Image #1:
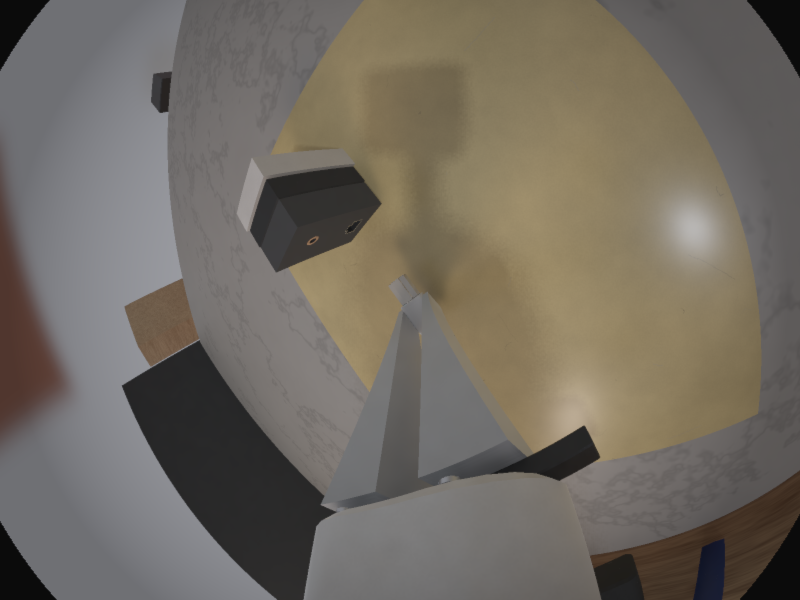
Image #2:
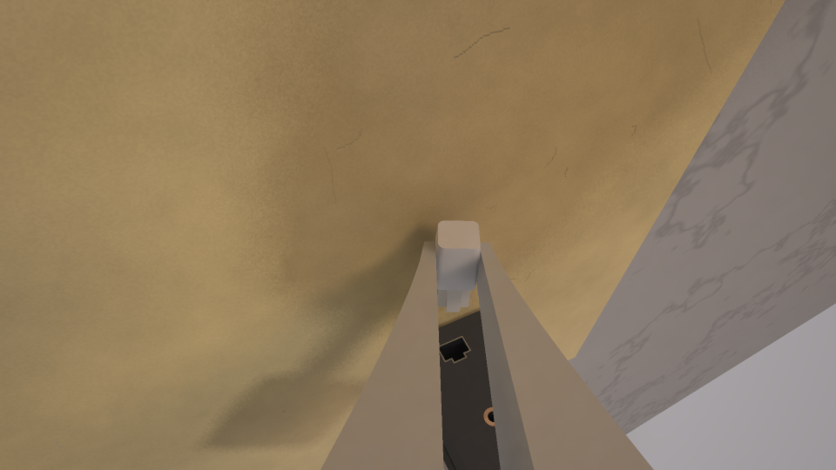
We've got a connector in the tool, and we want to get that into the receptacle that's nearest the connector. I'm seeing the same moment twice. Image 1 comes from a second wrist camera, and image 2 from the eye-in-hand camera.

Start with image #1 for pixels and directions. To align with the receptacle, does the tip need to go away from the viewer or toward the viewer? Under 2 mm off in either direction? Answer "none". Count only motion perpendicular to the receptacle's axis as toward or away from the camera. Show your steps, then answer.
Image #1: tip at (396, 279), receptacle at (353, 226)
Image #2: tip at (452, 299), receptacle at (453, 348)
Let g be the gap along the axis, d the offset away from image #1's camera, and s the offset to the right in image #1
s ≈ 1.9 mm
In image #1 it looks 41.0 mm out along the axis: 0.95 g + 0.32 d = 41.0
In image #2 it looks 17.8 mm out along the axis: 0.48 g + 0.87 d + 0.14 s = 17.8
Solving: g = 44.7 mm, d = -4.5 mm
Answer: away
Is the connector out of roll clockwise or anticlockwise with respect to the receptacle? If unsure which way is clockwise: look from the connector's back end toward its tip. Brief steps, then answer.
Across its tip, its midline runs from (389, 285) to (404, 274)
Matched to the receptacle, that would run from (391, 284) to (402, 275)
So it's rolled about 27° clockwise
Answer: clockwise
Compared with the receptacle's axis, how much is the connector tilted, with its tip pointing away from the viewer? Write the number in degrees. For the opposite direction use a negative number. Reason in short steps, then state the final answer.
If it were straight, the connector would be seen about 85° from end-on
It's seen about 85° from end-on
Its back end leans 85 - 85 = 0°
Answer: 0
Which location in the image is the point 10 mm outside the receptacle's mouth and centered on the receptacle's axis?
(362, 238)
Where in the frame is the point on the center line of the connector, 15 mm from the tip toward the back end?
(411, 299)
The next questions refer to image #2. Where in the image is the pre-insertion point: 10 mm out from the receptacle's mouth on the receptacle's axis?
(455, 337)
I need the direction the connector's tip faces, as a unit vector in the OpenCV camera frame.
[0.00, 0.66, 0.75]
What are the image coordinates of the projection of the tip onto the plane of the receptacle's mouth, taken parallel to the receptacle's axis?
(447, 356)
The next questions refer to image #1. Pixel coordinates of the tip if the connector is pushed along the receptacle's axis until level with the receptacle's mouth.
(354, 223)
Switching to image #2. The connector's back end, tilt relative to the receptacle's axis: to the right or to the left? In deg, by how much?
0°
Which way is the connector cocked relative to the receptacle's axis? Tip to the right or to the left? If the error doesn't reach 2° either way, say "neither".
neither
